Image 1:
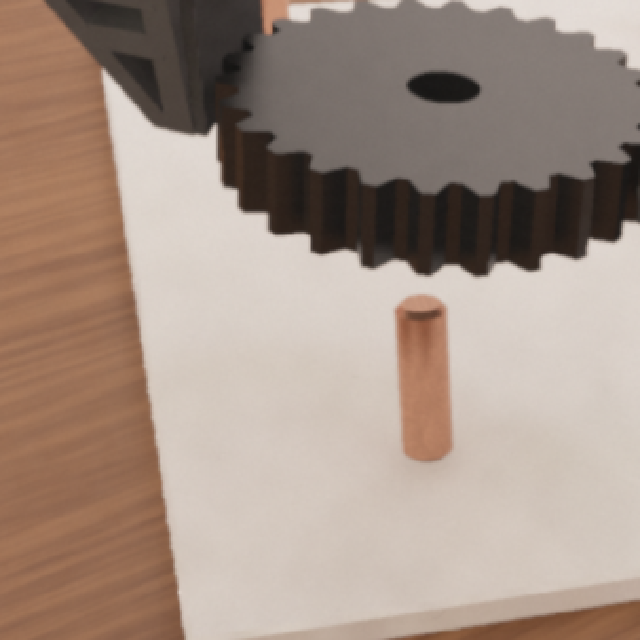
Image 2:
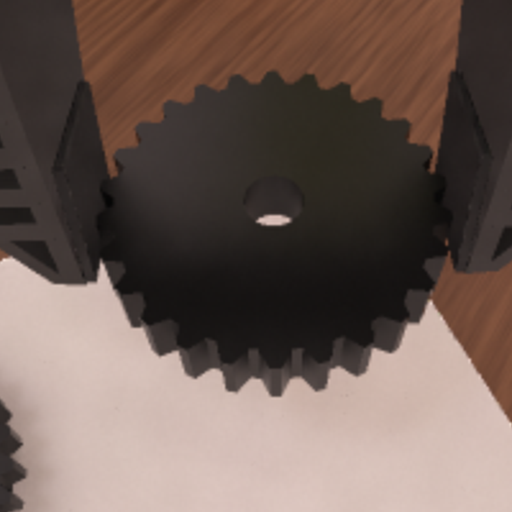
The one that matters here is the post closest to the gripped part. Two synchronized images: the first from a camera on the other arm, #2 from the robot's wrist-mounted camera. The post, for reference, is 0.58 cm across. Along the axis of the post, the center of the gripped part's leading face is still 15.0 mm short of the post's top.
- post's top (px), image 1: [420, 302]
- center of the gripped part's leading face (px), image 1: [440, 166]
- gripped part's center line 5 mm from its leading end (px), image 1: [442, 123]
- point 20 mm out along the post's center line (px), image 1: [412, 128]
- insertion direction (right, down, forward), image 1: [-0.03, 0.88, 0.47]
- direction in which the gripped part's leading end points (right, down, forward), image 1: [-0.12, 0.83, 0.55]
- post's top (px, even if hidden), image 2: [276, 266]
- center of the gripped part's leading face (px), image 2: [274, 238]
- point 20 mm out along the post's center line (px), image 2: [292, 203]
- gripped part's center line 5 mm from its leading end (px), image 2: [274, 218]
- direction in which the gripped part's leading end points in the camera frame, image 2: [0.00, 0.59, 0.81]
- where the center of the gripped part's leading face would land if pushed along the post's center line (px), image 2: [264, 282]
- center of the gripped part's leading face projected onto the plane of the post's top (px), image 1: [445, 294]
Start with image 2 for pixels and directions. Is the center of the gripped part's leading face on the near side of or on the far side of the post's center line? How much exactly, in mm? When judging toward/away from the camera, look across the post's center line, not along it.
near side, 3.1 mm
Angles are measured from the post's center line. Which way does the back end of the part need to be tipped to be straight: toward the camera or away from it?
The back end needs to be tipped toward the camera.
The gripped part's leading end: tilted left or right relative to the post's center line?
right
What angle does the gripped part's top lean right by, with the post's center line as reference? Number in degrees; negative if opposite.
-7.3
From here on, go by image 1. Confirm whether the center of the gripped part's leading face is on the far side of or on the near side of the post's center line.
far side
